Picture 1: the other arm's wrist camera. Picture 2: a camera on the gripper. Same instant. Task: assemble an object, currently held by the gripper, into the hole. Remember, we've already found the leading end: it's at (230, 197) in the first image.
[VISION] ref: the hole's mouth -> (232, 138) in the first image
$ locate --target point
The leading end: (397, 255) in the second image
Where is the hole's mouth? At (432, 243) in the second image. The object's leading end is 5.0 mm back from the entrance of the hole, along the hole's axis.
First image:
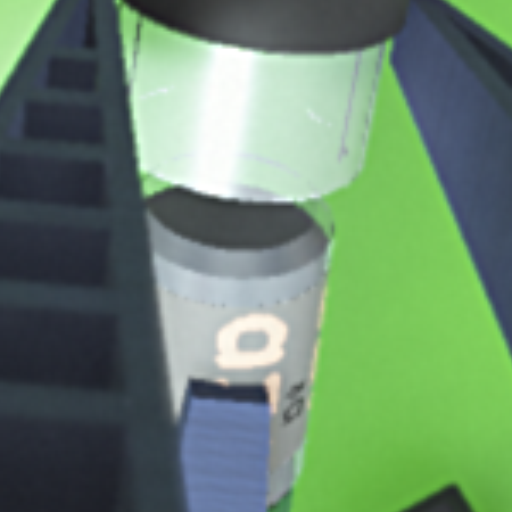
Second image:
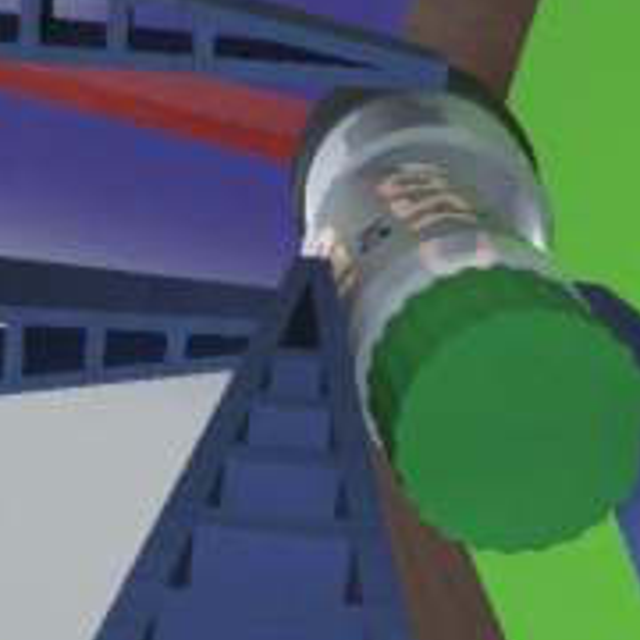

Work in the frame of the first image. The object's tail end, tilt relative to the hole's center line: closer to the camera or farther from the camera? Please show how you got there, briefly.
Leading end at (230, 197)
20 mm back along its center line: (216, 341)
If it were straight, that would be at (205, 352)
The difference has a component of 11.7 px farther from the camera
At about 5.0 px/mm, that's 11.7 / 5.0 = 2.3 mm
Its tail end leans asin(2.3 / 20) = 7° that way, so its leading end points closer to the camera
=> farther

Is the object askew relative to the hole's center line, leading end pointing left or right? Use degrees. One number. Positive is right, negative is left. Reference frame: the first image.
-3

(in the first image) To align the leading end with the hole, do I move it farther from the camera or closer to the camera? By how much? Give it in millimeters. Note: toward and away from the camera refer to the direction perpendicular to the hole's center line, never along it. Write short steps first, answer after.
The first image: leading end at (230, 197), hole at (232, 138)
The second image: leading end at (397, 255), hole at (432, 243)
Let g be the gap along the axis, d the offset away from the first image's camera, and s the offset to the right in the first image
s ≈ 0.8 mm
In the first image it looks 6.4 mm out along the axis: 0.9 g - 0.43 d = 6.4
In the second image it looks -4.1 mm across the axis (right is positive): 0.97 d + 0.26 s = -4.1
Solving: g = 5.0 mm, d = -4.4 mm
=> 4.4 mm farther
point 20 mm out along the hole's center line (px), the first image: (208, 292)
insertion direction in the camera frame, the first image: [0.09, -0.94, -0.33]
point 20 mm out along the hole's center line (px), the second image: (454, 310)
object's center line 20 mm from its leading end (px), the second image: (439, 314)
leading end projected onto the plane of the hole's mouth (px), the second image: (393, 240)
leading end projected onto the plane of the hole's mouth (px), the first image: (236, 157)

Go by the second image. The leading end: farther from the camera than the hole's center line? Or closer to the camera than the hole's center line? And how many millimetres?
1.8 mm closer
